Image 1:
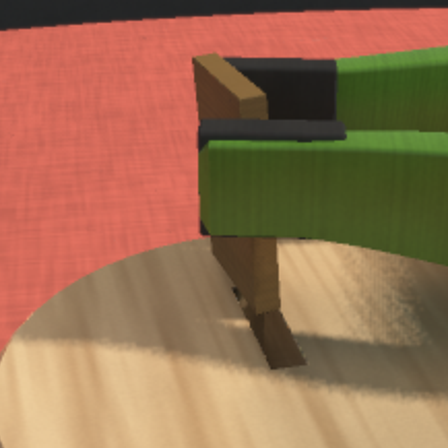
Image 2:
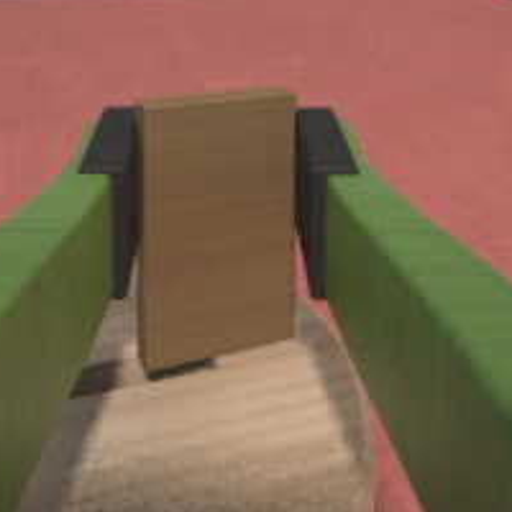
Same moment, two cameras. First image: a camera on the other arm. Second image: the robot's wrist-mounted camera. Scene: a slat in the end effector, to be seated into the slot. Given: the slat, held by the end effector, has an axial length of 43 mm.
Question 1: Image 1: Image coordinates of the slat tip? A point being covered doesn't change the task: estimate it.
(244, 280)
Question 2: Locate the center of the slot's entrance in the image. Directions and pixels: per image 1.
(268, 323)
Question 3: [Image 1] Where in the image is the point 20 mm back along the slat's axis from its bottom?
(237, 188)
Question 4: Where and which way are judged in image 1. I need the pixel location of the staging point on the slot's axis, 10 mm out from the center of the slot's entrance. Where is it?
(269, 277)
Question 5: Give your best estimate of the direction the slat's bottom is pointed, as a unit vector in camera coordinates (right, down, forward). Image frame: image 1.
[0.14, 0.84, 0.52]
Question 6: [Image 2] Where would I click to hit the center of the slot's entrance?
(129, 371)
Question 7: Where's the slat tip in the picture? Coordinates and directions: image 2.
(217, 347)
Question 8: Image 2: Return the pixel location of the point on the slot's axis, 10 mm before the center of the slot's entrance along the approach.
(127, 314)
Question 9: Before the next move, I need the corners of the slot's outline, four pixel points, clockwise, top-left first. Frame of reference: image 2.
(38, 375), (206, 341), (218, 367), (41, 404)
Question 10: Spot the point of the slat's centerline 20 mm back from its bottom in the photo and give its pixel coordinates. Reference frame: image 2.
(217, 231)
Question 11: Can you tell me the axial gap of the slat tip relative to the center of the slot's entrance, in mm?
1 mm
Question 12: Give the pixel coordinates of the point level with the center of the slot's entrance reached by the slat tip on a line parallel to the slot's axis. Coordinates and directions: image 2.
(217, 351)
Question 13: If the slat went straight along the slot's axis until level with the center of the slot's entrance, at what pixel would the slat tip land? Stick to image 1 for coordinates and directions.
(244, 283)
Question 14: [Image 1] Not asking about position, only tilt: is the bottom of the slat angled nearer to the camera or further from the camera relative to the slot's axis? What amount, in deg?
0°
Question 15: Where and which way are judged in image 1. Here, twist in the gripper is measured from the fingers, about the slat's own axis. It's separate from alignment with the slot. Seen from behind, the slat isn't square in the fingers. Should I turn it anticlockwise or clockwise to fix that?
clockwise
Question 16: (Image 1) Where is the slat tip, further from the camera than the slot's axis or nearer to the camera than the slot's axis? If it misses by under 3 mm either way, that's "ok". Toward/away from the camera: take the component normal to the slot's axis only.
further
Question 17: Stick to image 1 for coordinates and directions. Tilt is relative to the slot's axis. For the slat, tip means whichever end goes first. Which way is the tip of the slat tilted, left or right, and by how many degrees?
Right, 4 degrees
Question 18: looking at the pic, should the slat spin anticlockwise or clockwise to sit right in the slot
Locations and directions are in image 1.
clockwise
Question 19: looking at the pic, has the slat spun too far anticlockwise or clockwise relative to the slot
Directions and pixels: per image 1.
anticlockwise
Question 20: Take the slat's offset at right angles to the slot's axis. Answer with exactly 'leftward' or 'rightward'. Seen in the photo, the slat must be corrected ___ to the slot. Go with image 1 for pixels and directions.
rightward
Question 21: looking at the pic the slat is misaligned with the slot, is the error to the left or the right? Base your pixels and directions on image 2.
to the right
